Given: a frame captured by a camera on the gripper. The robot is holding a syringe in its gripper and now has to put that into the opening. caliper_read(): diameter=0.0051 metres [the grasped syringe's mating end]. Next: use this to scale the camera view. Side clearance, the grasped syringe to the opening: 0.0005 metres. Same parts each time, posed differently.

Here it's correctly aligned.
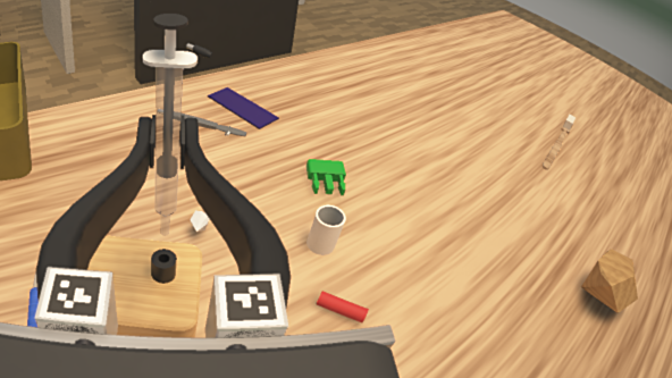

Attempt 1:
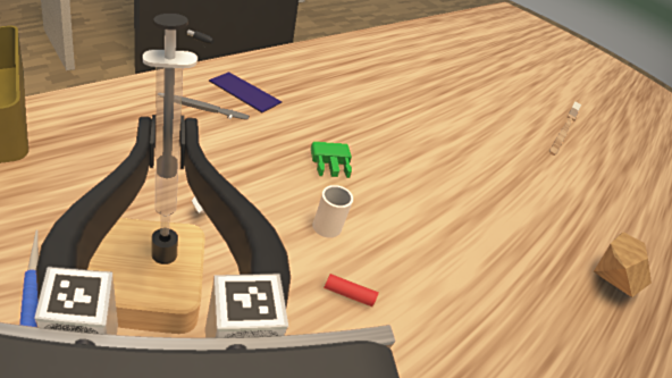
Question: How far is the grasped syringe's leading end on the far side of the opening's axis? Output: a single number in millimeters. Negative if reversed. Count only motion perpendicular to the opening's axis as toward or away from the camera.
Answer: 0.0
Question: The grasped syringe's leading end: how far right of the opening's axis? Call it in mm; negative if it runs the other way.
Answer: -0.1
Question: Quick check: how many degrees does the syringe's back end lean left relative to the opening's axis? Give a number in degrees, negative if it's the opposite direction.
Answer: 0
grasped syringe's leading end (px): (164, 232)
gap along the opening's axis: 3.5 mm

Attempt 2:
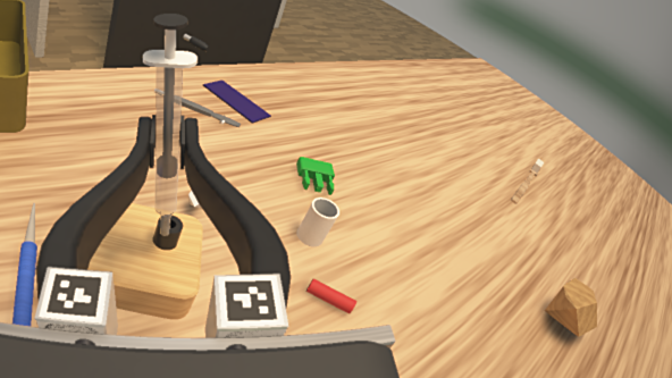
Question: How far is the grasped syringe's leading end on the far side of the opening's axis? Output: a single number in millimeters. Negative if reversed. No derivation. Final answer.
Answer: -10.2
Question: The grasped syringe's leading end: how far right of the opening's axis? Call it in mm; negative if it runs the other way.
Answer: -1.3
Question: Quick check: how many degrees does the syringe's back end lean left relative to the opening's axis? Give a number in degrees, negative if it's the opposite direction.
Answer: 10
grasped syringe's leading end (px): (164, 232)
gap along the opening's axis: 2.8 mm
